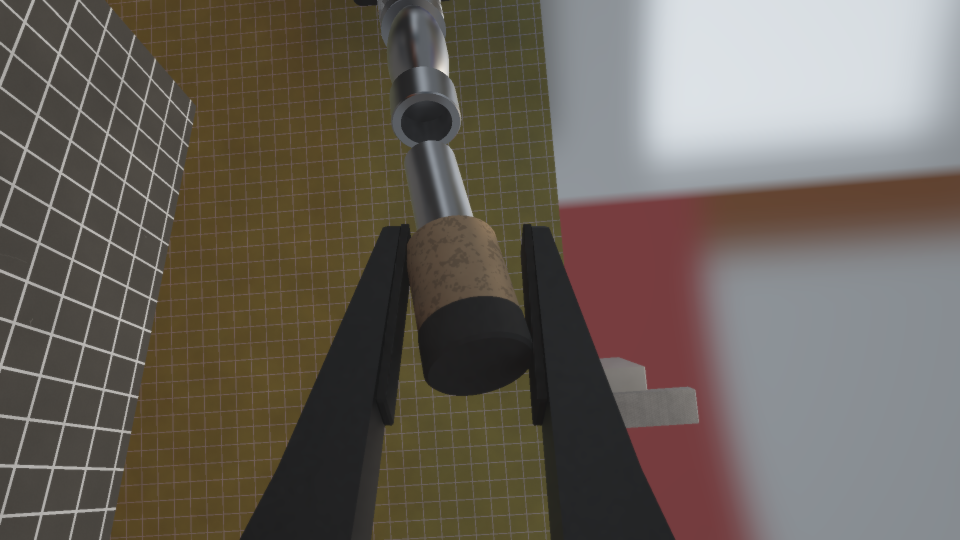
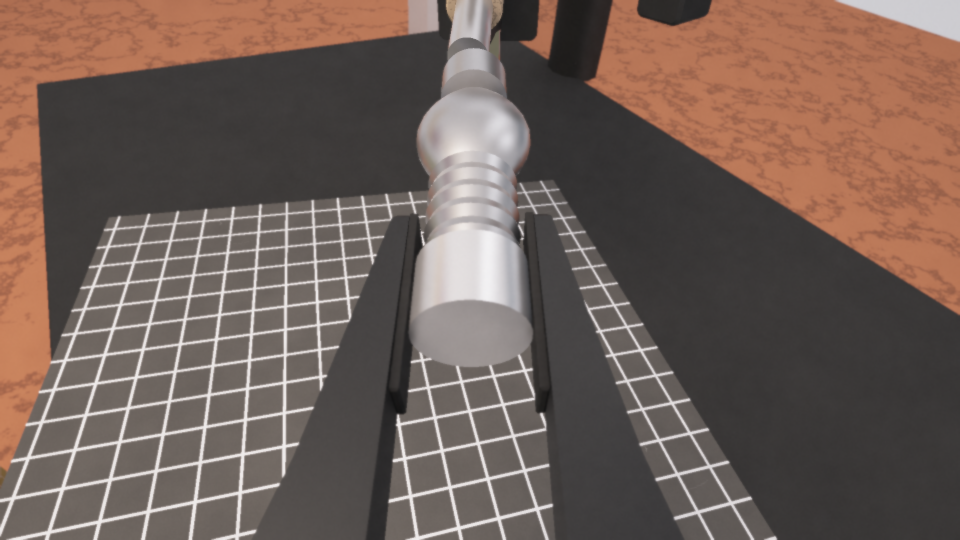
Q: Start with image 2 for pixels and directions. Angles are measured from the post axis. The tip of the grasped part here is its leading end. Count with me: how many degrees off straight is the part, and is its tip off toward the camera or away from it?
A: 4.2 degrees, away from the camera.
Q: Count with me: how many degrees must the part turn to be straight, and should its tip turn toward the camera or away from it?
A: 4.2 degrees, toward the camera.
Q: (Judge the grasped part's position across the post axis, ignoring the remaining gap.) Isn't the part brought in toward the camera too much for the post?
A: Yes
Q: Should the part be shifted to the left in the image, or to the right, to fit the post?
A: It should be shifted to the left.
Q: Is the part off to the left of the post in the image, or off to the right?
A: It's off to the right.
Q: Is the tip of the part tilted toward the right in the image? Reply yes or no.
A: no
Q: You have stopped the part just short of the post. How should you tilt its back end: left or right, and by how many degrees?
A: Left, 2.9°
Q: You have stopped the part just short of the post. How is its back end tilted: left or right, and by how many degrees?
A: Right, 2.9°
